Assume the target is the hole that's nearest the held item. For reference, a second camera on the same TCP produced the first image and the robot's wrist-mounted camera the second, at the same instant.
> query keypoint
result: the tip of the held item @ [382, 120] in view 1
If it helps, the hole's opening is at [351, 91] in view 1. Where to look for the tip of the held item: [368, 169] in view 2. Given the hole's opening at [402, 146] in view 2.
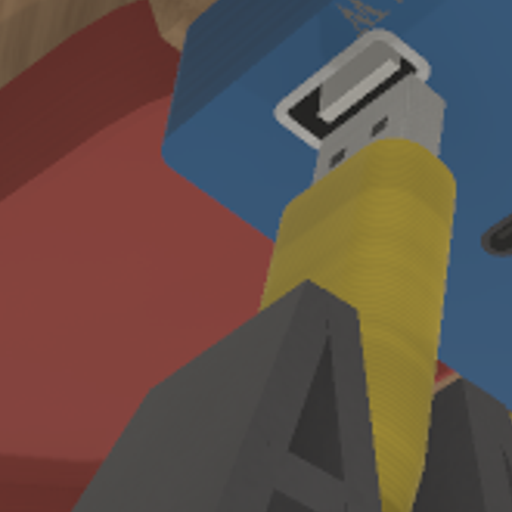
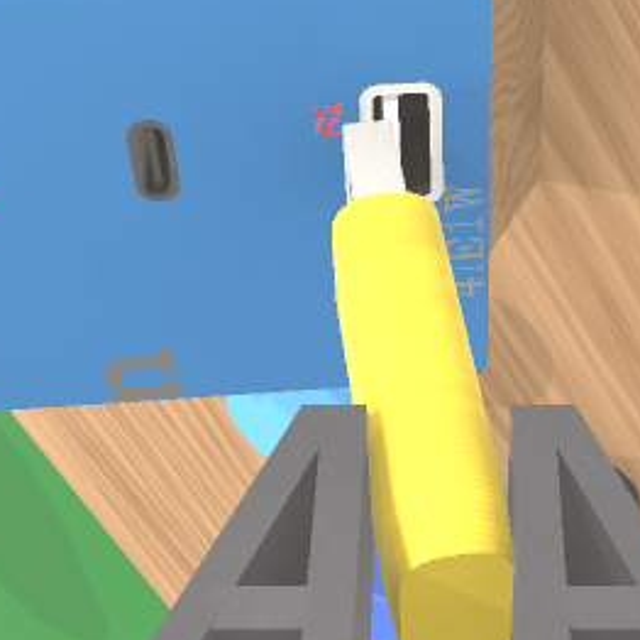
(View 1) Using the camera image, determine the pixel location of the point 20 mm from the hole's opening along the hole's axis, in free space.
[338, 241]
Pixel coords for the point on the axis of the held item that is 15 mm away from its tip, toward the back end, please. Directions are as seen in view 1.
[364, 224]
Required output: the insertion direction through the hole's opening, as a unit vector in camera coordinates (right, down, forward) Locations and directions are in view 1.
[0.06, -0.65, 0.76]
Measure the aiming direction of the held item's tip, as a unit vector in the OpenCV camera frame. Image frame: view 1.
[0.12, -0.60, 0.79]
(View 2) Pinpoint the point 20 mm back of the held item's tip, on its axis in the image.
[399, 323]
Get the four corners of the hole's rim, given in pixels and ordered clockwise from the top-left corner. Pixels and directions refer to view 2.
[371, 95], [428, 91], [431, 195], [377, 198]
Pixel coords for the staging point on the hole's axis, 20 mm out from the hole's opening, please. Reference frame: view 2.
[416, 298]
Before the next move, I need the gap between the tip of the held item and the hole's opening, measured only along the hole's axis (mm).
2.0
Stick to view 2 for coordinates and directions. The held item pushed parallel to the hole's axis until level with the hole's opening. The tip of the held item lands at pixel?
[367, 155]
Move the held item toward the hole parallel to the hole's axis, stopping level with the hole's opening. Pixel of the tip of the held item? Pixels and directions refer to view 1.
[383, 106]
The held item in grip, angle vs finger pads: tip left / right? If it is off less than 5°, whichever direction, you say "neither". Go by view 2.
Left
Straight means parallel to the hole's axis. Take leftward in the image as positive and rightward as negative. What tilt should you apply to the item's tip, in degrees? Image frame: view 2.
-5.0°
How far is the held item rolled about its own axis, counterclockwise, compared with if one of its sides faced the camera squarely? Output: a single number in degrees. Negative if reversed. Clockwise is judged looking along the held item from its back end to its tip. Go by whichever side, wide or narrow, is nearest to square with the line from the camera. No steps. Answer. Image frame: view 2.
-6.5
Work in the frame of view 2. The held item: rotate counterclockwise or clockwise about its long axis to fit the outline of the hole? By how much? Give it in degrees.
0.5° counterclockwise
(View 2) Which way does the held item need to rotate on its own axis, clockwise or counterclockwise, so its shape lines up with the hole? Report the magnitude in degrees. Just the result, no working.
0.5° counterclockwise
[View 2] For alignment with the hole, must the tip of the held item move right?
Yes
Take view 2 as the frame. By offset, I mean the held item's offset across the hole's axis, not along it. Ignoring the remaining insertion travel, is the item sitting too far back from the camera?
Yes.
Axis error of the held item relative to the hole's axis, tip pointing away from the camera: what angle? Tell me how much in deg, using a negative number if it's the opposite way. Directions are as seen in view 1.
3.2
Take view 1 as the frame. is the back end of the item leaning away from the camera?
no
